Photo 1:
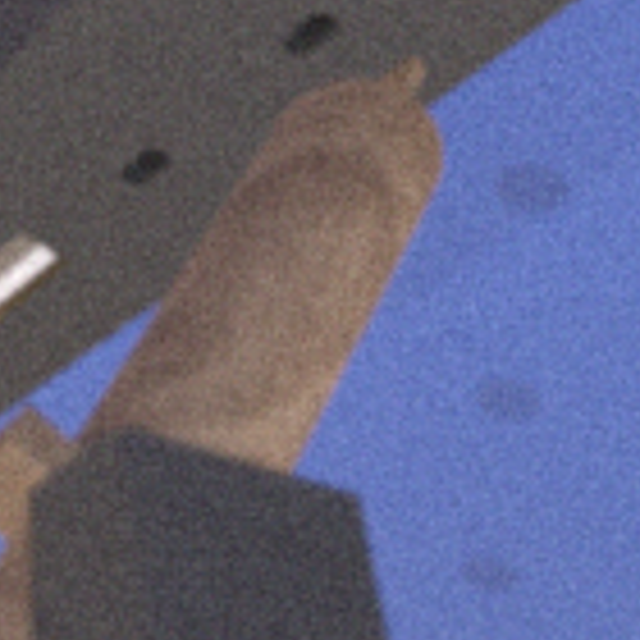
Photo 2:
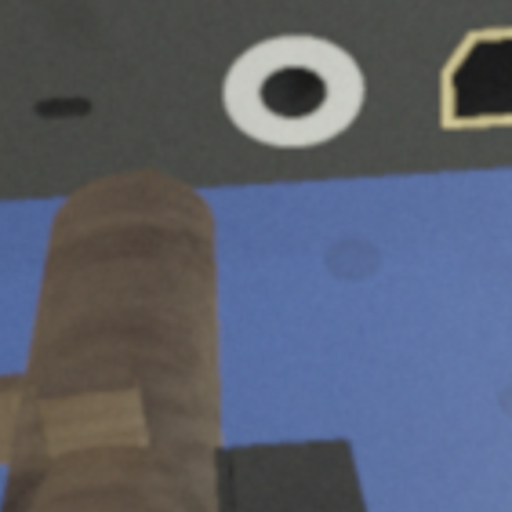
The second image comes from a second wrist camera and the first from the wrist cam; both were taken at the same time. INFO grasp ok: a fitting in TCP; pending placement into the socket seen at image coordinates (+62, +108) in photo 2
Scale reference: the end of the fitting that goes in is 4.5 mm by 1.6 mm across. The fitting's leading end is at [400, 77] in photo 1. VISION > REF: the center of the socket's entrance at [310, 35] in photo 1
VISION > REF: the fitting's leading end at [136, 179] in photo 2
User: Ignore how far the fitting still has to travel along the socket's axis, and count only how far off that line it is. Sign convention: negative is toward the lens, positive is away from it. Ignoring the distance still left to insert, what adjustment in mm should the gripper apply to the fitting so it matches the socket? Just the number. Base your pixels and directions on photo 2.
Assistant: -2.7
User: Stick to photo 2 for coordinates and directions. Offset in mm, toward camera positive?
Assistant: -2.7 mm
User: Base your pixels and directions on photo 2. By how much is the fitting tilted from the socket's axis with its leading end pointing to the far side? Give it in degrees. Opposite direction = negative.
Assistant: 16
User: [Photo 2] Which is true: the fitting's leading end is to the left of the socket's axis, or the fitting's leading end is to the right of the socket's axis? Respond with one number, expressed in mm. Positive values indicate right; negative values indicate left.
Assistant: 6.8
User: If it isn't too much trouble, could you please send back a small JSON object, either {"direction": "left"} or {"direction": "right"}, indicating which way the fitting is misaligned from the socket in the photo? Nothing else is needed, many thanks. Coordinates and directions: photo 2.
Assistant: {"direction": "right"}
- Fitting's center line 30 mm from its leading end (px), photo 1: [240, 355]
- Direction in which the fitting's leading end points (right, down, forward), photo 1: [0.44, -0.45, 0.78]
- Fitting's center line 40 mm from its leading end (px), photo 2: [116, 443]
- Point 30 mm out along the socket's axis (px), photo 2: [40, 361]
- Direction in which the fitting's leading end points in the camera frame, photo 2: [0.06, -0.30, 0.95]
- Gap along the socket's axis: 5.8 mm
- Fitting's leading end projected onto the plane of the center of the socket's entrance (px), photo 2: [137, 136]
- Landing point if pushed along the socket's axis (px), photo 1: [408, 18]
